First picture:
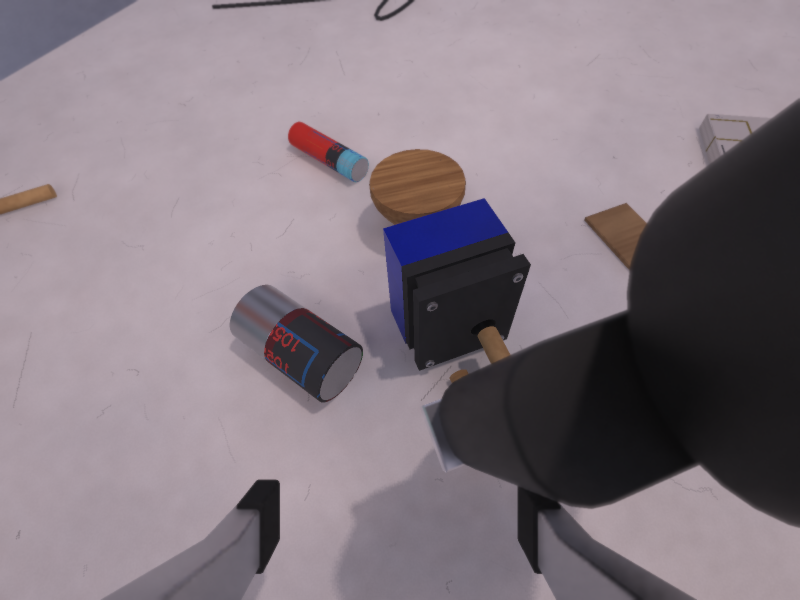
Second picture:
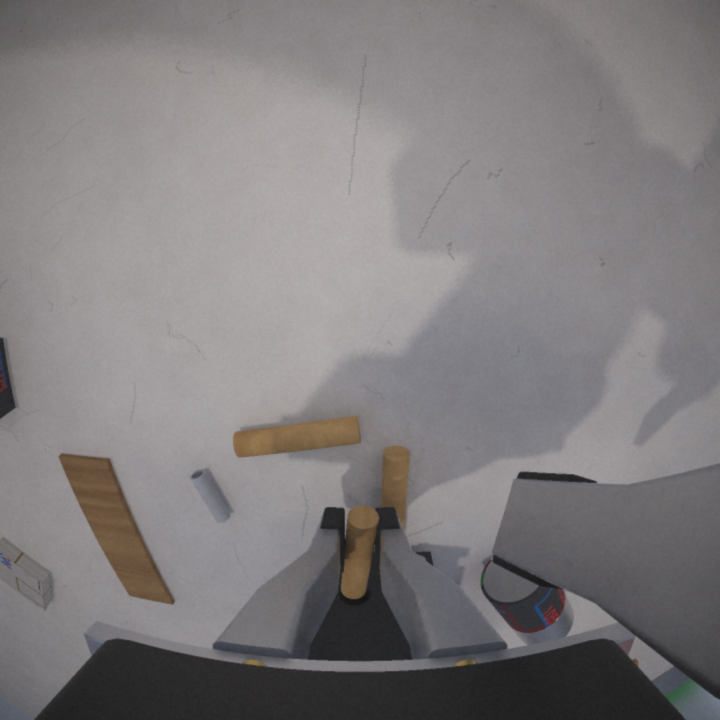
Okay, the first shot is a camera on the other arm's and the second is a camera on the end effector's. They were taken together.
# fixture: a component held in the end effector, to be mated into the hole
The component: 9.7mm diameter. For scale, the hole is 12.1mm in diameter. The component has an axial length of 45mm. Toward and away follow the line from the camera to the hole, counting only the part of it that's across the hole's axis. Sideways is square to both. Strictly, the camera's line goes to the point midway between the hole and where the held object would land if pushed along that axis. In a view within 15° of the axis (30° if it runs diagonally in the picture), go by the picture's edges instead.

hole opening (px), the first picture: (482, 328)
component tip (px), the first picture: (487, 333)
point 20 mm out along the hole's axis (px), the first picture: (502, 362)
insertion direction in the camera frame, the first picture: [-0.35, -0.77, 0.54]
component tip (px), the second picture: (353, 588)
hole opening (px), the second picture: (354, 592)
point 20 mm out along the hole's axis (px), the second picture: (354, 561)
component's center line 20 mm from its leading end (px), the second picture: (357, 560)
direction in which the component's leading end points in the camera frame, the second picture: [-0.08, 0.89, 0.45]
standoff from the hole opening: 4 mm
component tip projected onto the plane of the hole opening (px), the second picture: (353, 593)
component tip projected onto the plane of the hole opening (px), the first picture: (483, 327)
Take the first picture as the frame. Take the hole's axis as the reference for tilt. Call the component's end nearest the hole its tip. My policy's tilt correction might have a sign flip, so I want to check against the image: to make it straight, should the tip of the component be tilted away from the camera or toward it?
The tip should be tilted toward the camera.
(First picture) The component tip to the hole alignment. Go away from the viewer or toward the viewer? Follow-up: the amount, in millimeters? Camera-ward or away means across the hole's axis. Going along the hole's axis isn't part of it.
0 mm
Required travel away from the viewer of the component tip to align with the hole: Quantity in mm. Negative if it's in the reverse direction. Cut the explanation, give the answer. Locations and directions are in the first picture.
0
